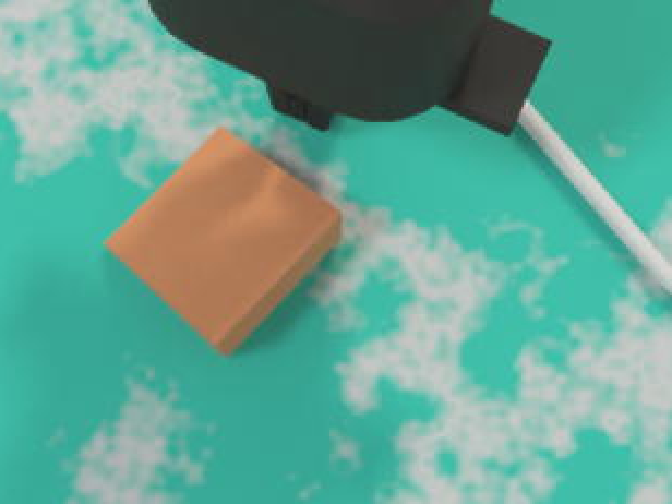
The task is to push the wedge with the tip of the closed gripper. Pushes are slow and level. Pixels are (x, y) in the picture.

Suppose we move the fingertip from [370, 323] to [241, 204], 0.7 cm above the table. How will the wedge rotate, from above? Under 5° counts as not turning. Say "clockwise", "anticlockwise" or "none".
anticlockwise
